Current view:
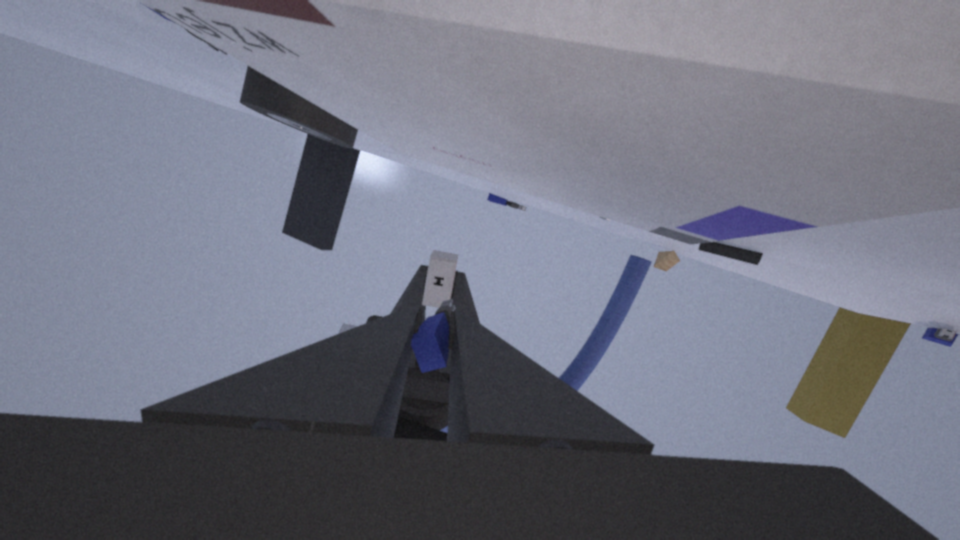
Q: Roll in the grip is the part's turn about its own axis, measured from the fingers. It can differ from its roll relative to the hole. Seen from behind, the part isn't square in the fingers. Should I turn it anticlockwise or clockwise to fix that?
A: clockwise

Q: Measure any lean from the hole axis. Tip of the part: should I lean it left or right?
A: Left.

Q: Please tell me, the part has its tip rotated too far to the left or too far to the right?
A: Too far to the right.

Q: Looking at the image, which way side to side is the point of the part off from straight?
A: Right

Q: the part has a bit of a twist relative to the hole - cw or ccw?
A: ccw

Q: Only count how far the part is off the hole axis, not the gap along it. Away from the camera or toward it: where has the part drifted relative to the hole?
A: Away from it

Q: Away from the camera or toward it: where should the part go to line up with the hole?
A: Toward it

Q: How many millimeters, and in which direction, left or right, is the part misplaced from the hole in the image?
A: 7.7 mm, right

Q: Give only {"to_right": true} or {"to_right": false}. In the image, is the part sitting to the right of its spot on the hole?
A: {"to_right": true}
